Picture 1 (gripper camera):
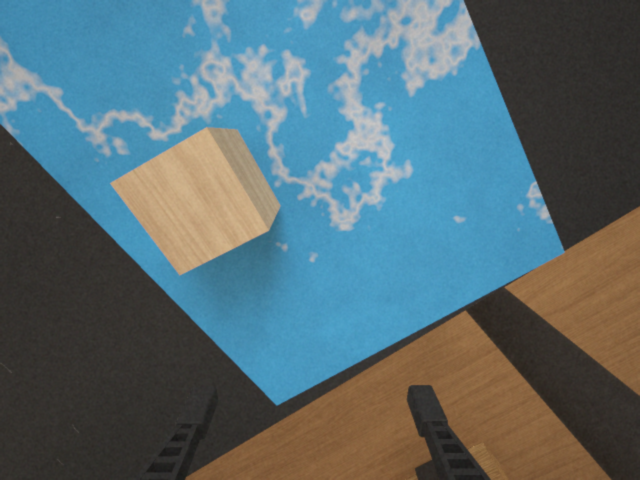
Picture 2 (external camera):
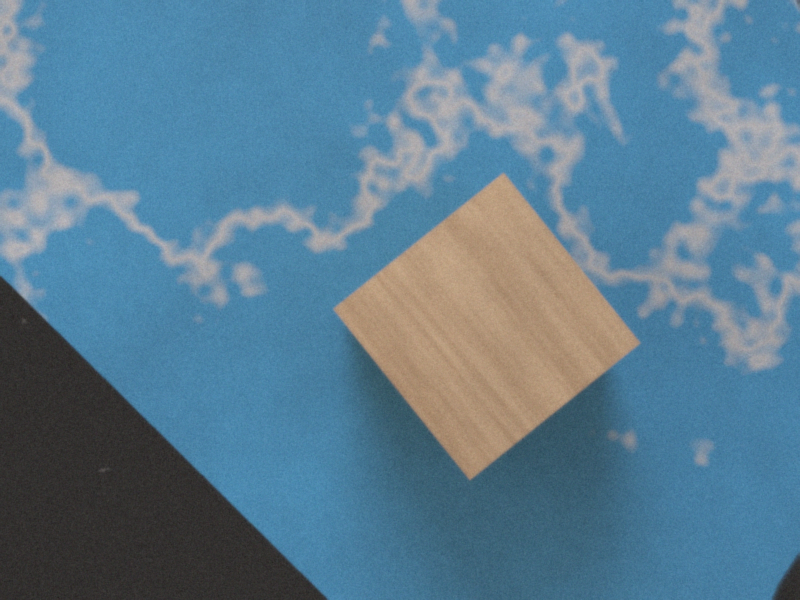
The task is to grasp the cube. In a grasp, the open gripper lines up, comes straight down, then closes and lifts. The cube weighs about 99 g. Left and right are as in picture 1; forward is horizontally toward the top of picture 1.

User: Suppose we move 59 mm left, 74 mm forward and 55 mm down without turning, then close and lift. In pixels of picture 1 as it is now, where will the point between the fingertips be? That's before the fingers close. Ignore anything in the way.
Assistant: [201, 200]

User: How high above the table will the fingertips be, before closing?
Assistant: 44 mm

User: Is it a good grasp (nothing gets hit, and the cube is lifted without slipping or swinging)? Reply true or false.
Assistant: true
